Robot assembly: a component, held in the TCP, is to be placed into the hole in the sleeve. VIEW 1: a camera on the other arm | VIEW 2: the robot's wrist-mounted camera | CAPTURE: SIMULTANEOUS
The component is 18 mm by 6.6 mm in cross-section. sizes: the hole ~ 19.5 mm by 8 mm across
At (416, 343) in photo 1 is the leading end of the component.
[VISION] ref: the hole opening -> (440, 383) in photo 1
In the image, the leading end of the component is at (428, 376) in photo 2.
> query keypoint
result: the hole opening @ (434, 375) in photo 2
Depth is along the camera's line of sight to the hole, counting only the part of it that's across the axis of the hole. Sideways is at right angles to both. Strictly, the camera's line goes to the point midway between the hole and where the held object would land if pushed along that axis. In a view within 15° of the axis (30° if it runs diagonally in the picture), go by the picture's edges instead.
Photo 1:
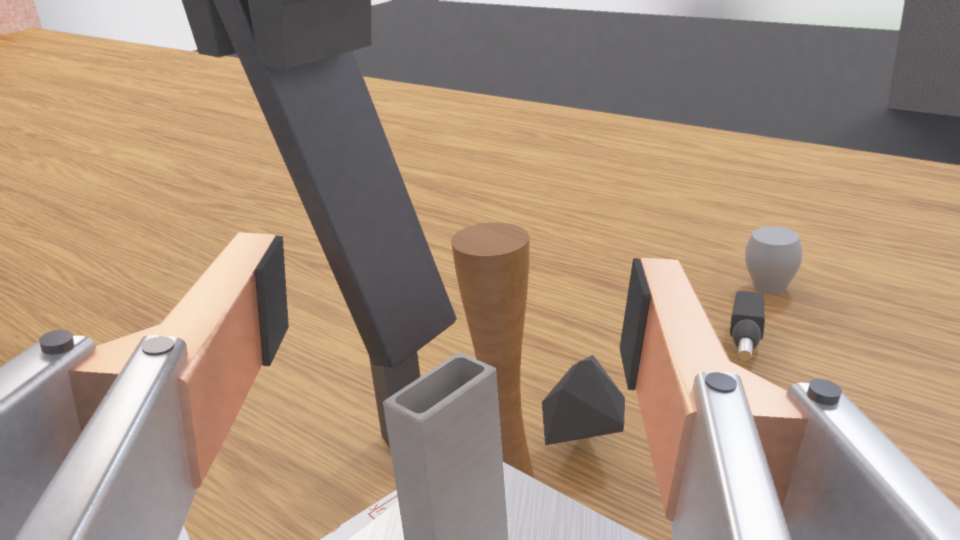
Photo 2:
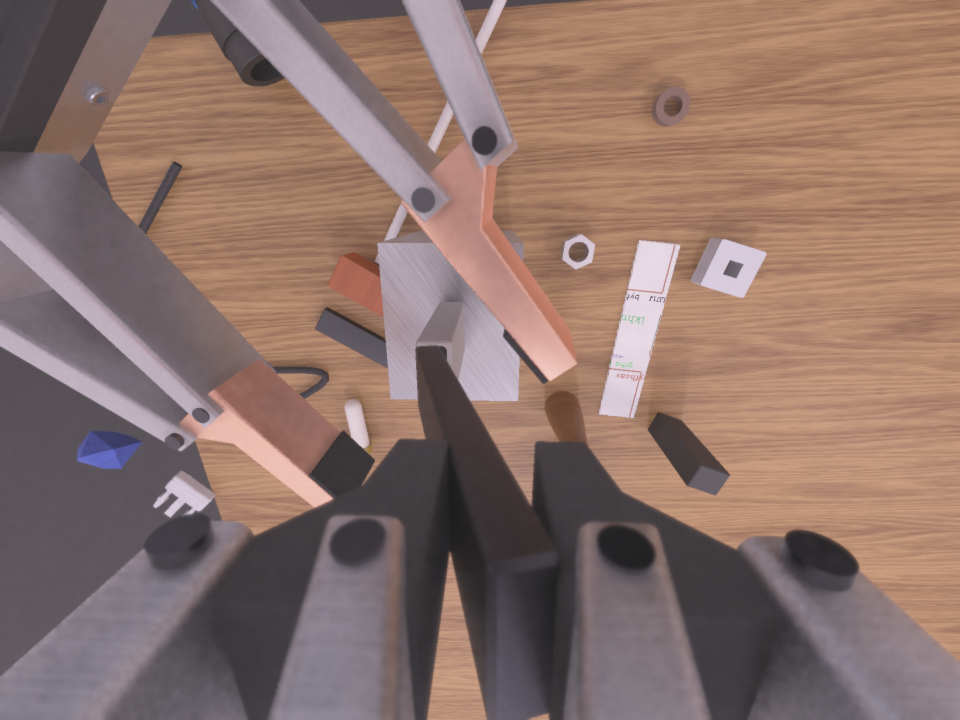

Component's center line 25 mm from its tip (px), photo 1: (368, 225)
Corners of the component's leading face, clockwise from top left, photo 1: (377, 365), (437, 320), (454, 322), (394, 369)
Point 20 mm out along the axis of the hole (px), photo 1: (430, 297)
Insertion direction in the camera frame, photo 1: [0.07, 0.89, 0.46]
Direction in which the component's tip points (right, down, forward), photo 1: [0.33, 0.88, 0.34]
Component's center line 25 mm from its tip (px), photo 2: (440, 410)
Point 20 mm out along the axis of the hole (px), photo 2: (424, 405)
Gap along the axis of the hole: 12.0 mm
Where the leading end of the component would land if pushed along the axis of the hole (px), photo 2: (434, 361)
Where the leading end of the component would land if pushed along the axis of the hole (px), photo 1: (423, 395)

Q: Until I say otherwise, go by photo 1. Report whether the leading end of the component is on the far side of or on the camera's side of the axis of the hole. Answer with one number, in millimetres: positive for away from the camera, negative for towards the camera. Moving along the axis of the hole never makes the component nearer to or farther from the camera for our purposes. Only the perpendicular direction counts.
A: -3.1

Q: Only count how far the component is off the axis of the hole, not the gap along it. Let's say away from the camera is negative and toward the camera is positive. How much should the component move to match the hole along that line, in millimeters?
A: -3.1 mm

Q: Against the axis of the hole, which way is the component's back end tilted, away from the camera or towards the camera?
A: Away

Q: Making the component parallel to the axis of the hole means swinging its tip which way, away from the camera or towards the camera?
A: Away

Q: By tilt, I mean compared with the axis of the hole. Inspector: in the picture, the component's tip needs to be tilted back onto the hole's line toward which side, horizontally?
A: Left

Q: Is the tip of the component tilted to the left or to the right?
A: The tip is tilted to the right.

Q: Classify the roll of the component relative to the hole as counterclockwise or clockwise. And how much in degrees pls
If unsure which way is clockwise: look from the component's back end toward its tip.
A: 0 degrees

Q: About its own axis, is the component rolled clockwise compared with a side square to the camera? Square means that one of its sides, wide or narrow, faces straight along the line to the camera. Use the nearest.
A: No
